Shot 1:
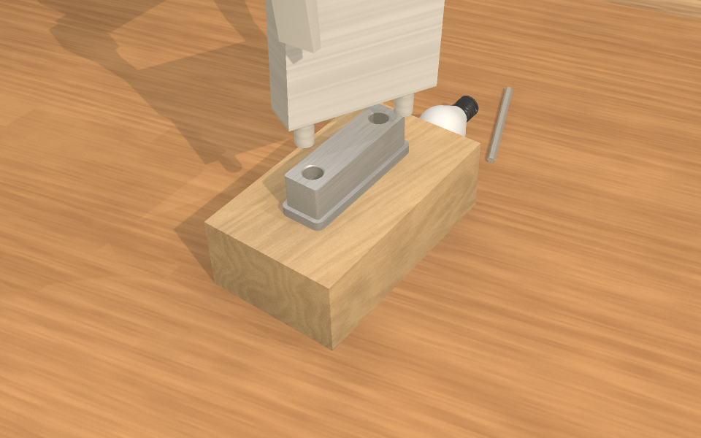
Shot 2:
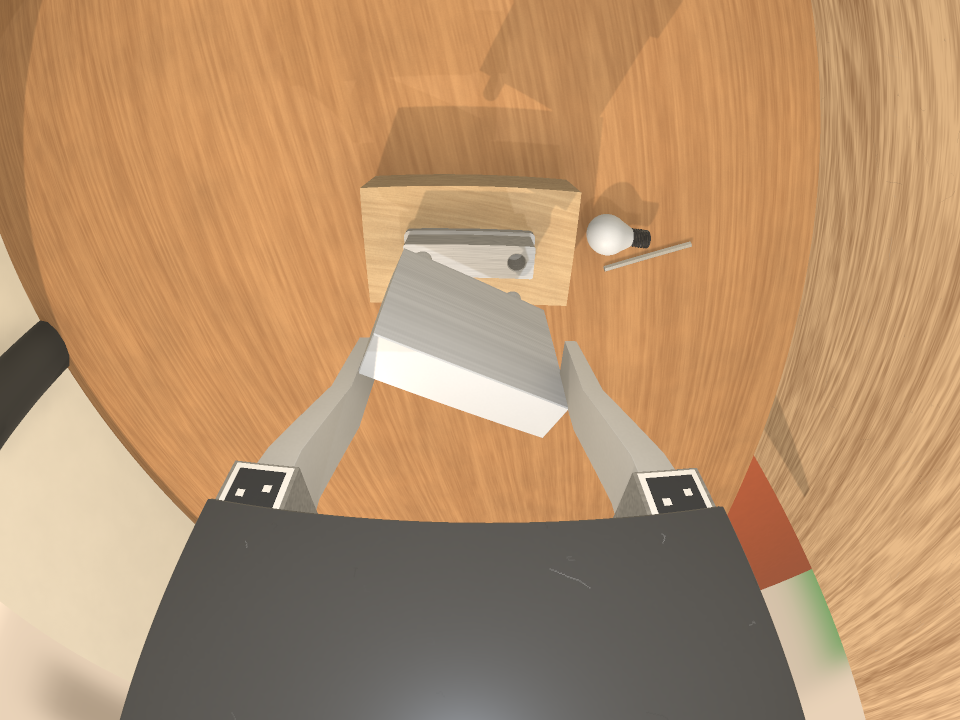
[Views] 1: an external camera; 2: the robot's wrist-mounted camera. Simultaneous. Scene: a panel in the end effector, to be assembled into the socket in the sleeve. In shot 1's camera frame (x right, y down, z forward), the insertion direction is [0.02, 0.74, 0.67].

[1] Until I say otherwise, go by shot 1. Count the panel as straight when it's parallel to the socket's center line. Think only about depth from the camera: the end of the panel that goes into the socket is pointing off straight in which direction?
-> Away from the camera
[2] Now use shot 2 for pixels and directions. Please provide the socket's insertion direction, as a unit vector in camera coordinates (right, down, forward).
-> [-0.01, -0.59, 0.81]
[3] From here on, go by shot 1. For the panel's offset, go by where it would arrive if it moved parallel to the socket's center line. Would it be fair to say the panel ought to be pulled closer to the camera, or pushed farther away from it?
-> pushed
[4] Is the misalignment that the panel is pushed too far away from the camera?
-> No
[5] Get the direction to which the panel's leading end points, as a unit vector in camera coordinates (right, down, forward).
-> [-0.02, 0.72, 0.69]
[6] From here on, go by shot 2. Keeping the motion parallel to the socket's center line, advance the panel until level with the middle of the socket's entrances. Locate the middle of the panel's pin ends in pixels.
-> (469,269)
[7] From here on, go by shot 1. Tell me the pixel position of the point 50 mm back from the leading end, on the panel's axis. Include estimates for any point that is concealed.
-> (357,22)
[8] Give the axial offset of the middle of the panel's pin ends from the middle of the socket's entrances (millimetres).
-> 11 mm
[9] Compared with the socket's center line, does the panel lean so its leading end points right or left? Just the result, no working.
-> Left
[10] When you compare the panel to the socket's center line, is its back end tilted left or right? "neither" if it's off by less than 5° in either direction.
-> neither
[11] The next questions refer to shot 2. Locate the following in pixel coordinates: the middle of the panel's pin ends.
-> (468,278)
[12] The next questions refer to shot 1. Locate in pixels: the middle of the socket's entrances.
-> (346,144)
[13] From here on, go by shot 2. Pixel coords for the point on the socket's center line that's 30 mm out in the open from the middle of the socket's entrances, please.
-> (468,287)
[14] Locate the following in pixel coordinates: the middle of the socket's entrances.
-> (469,261)
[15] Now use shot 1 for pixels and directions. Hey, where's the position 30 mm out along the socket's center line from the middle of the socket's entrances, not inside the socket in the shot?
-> (344,84)
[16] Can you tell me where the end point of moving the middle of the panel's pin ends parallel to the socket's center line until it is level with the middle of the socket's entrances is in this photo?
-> (355,147)
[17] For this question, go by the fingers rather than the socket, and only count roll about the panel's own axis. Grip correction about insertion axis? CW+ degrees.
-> -25.3°
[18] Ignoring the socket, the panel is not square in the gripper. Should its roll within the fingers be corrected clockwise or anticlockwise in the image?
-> Anticlockwise
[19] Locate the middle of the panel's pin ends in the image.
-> (354,127)
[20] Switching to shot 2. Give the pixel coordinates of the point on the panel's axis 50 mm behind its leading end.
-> (467,341)
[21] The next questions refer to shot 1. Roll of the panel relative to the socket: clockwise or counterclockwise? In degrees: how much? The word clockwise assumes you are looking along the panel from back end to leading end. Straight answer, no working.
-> Clockwise, 25.3°
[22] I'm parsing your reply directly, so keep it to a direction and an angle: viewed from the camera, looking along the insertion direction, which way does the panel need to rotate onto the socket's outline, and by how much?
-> counterclockwise 25.3°
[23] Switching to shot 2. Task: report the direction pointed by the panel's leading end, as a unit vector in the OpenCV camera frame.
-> [-0.01, -0.62, 0.78]
